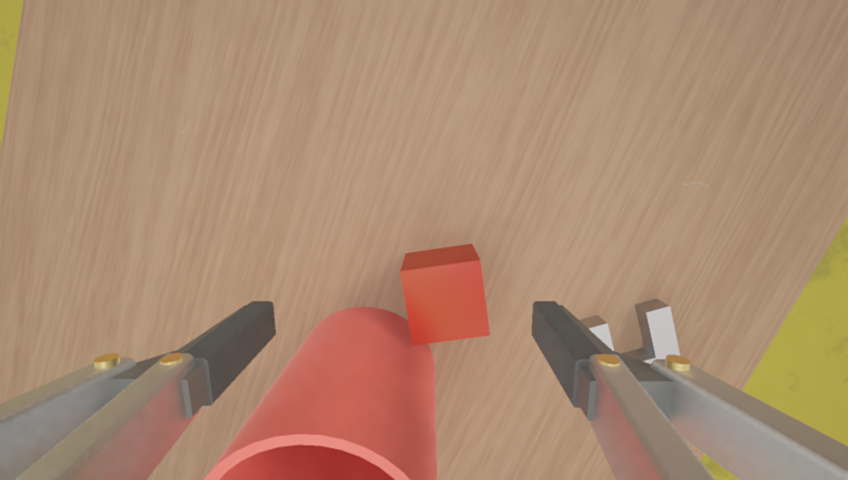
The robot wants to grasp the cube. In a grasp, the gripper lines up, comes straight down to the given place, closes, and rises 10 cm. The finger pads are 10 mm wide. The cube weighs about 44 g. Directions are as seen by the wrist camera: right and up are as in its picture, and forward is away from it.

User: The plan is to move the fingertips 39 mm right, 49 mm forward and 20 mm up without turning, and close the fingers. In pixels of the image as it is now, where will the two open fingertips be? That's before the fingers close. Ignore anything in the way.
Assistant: (399, 254) and (585, 253)

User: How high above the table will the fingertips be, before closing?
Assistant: 30 mm

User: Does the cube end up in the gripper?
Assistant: No

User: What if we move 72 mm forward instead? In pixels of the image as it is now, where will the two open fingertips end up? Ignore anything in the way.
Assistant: (328, 290) and (492, 290)

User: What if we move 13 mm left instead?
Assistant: (237, 318) and (492, 318)

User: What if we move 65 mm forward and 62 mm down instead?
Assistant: (324, 414) and (495, 415)

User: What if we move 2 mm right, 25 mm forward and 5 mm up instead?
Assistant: (303, 292) and (518, 292)
